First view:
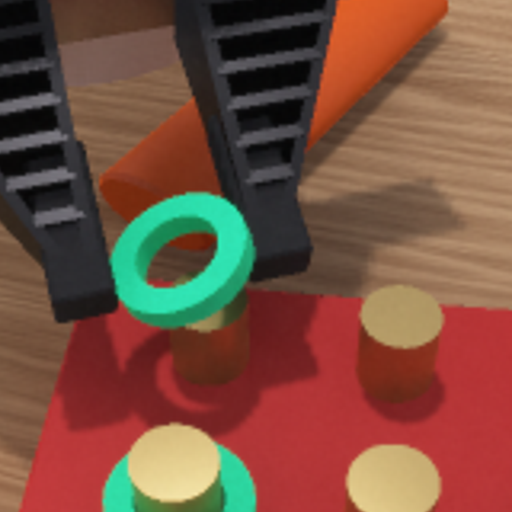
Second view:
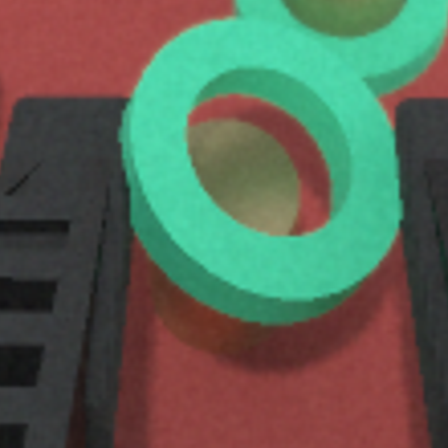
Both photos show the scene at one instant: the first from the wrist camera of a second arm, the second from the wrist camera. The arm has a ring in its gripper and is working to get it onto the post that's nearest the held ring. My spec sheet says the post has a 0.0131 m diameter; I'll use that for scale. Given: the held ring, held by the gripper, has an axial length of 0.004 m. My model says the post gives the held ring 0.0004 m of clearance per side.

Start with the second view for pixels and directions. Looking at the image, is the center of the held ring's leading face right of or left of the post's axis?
Right
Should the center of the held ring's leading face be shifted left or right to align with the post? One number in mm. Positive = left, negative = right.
2.5
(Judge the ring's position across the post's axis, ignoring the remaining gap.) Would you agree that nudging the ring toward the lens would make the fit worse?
Yes
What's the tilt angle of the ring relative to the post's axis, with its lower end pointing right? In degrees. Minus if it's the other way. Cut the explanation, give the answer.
-19
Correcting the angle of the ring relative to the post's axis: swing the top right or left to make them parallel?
Left
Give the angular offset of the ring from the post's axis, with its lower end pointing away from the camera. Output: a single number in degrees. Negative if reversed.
0
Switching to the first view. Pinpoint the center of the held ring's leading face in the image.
(186, 267)
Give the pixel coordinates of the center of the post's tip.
(206, 299)
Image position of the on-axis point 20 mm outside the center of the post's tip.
(200, 208)
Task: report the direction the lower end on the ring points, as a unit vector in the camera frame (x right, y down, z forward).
[0.26, 0.64, 0.73]
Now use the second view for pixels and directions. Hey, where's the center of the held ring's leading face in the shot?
(251, 175)
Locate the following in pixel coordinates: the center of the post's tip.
(221, 191)
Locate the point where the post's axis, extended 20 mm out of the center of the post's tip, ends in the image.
(220, 49)
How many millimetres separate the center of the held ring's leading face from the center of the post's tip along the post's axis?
6.1 mm
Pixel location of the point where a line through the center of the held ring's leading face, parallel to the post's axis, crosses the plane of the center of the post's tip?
(251, 215)
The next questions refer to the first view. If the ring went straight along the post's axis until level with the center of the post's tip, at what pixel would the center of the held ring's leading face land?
(188, 293)
